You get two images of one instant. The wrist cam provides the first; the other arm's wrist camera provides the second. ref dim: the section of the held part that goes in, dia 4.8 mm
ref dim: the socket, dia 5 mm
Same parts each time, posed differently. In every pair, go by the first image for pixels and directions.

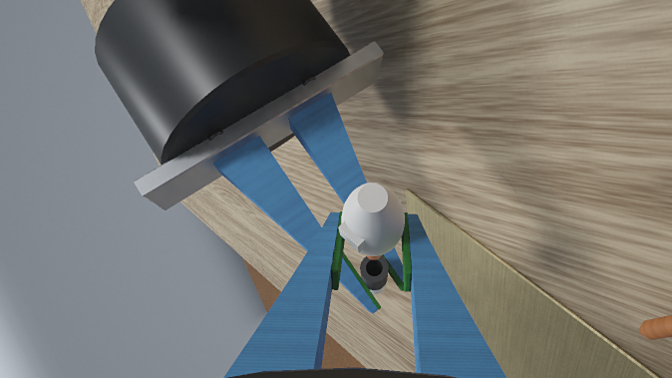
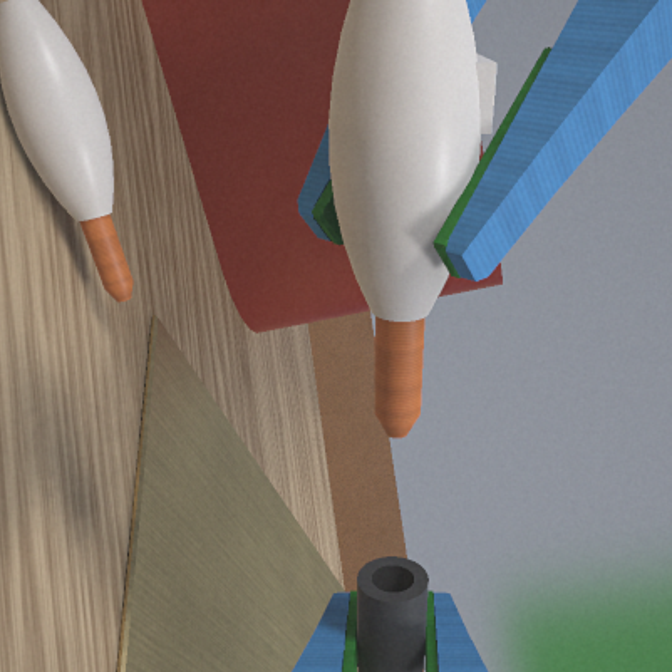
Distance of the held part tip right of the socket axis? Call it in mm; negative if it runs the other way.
0.0

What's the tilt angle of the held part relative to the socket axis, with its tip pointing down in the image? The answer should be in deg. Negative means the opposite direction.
0.0

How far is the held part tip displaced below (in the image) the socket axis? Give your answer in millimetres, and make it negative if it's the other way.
0.0

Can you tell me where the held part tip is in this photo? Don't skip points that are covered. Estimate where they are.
(373, 252)

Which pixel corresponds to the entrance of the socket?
(374, 267)

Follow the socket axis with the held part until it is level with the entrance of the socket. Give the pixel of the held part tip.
(374, 267)

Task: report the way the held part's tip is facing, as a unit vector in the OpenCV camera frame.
[0.00, 0.42, 0.91]

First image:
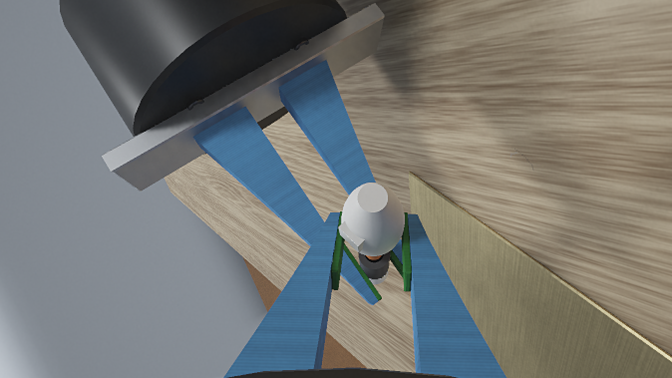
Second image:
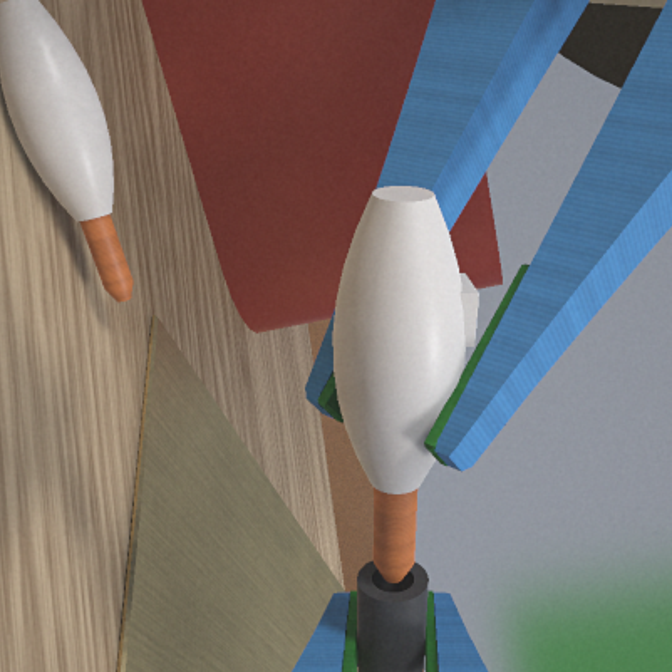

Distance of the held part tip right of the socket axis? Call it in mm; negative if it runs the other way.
-0.1

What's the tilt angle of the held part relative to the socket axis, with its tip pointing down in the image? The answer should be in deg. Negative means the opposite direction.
0.0

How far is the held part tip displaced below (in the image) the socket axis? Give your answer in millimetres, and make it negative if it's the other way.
0.0

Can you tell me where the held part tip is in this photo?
(373, 252)

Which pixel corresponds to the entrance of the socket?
(374, 253)

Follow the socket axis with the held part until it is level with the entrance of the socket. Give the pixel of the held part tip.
(373, 253)

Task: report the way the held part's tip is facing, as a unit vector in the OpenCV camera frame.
[0.00, 0.42, 0.91]
